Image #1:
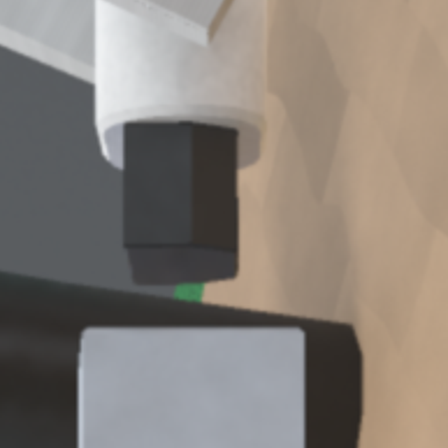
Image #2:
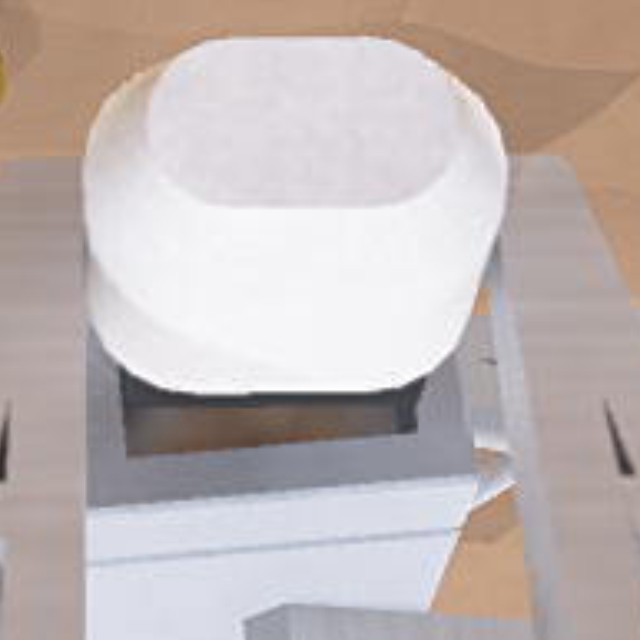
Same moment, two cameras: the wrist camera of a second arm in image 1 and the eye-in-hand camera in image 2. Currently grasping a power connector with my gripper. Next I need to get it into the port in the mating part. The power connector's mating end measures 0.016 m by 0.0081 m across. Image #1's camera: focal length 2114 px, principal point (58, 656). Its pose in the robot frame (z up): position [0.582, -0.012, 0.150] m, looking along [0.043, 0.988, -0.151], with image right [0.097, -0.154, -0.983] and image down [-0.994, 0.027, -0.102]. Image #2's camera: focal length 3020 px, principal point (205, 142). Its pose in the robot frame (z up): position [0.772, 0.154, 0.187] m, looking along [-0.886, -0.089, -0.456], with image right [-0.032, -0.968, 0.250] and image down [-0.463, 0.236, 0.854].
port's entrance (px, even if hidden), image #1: (183, 350)
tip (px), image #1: (182, 267)
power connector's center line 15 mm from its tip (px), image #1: (183, 62)
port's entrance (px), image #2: (264, 372)
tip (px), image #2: (270, 338)
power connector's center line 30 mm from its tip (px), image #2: (301, 132)
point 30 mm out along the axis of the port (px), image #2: (293, 180)
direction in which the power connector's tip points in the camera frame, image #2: [-0.03, 0.38, 0.92]
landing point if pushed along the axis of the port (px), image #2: (265, 372)
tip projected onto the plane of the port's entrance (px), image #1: (182, 350)
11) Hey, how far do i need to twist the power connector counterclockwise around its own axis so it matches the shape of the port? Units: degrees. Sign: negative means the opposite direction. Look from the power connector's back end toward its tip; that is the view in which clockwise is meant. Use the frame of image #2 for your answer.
+5
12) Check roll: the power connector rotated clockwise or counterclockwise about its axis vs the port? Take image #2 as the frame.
clockwise
